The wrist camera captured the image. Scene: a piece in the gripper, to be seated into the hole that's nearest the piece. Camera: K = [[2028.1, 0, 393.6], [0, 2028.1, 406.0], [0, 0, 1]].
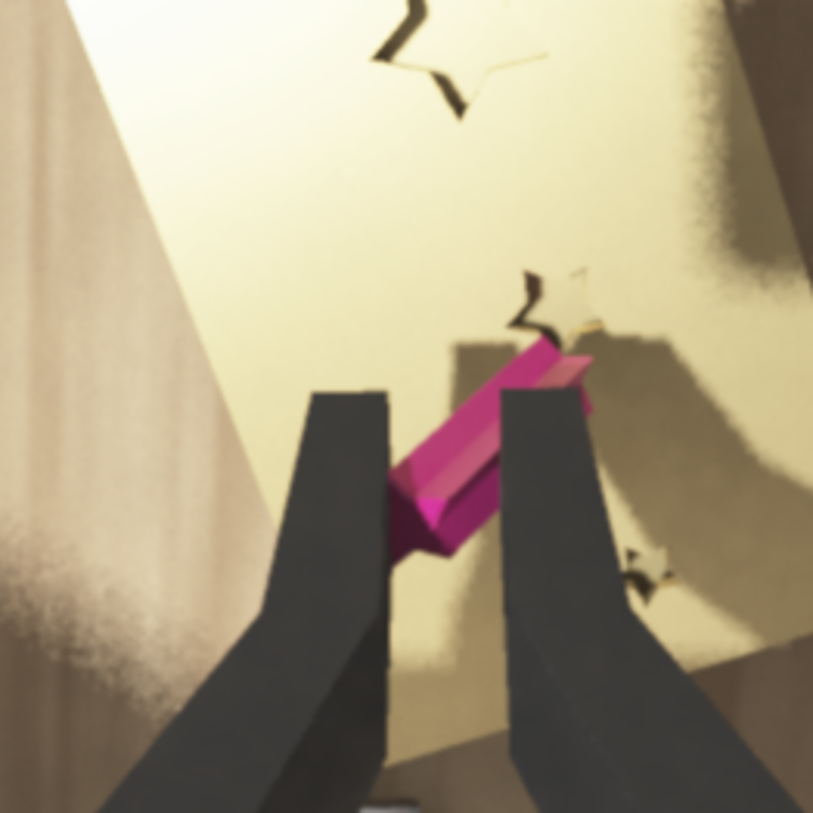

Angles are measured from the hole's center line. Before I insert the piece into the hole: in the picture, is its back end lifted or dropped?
Dropped
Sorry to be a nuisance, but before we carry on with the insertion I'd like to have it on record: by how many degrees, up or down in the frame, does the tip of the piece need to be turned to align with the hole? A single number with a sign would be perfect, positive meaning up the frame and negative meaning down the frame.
-7°
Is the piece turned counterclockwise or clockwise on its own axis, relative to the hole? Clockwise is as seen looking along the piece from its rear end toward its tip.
Clockwise
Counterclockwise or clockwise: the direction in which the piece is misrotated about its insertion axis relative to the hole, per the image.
clockwise
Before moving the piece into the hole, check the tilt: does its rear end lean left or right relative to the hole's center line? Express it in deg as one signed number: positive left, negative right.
23
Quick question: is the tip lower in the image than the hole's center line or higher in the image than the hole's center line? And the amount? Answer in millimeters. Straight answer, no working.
Lower, 1.3 mm
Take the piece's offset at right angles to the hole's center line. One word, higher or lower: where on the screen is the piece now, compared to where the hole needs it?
lower
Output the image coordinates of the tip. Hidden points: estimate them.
[558, 378]
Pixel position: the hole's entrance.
[555, 310]
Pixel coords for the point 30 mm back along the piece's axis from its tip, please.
[427, 503]
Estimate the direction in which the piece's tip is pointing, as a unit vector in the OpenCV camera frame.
[0.42, -0.35, 0.83]
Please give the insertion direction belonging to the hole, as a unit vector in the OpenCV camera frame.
[0.04, -0.27, 0.96]
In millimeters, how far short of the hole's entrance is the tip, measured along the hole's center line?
Unclear when looking along the axis: about 9 to 31 mm. A side view would help.
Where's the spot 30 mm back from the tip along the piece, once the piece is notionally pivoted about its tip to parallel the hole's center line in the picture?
[572, 474]
